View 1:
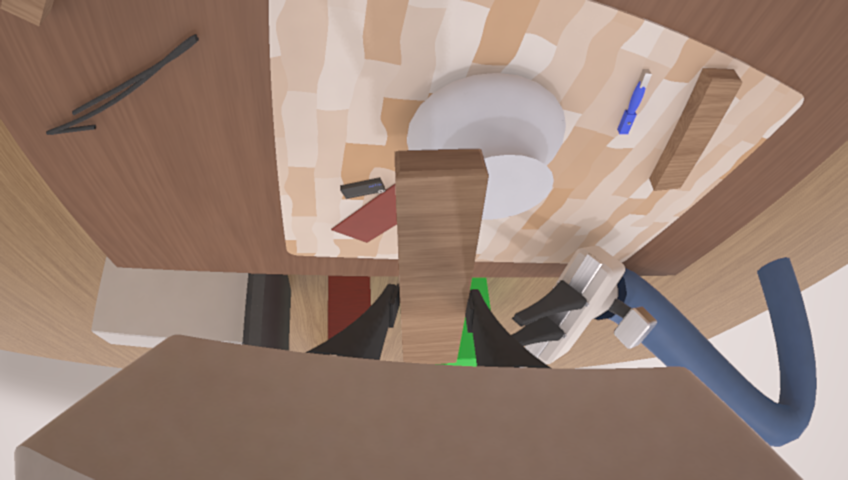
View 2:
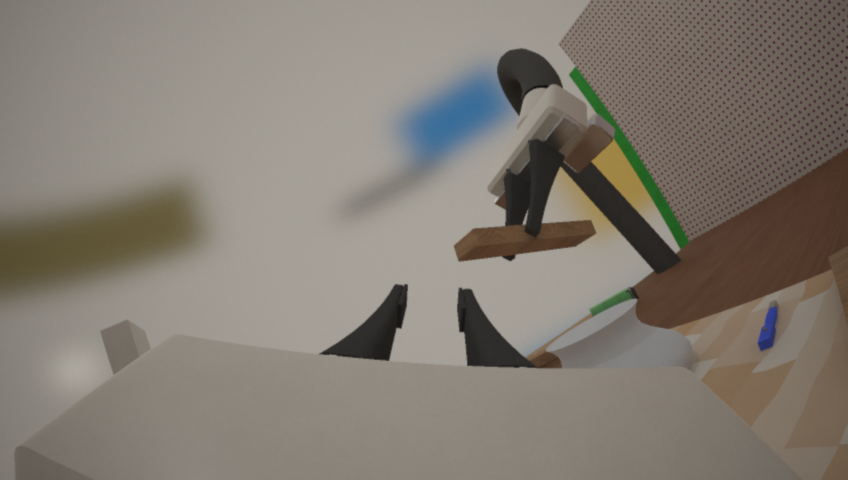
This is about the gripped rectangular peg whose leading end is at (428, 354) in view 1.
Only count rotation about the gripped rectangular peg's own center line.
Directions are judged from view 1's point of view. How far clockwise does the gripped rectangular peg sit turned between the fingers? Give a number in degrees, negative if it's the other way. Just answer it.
-8.2
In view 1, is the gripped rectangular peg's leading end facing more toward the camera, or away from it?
Away
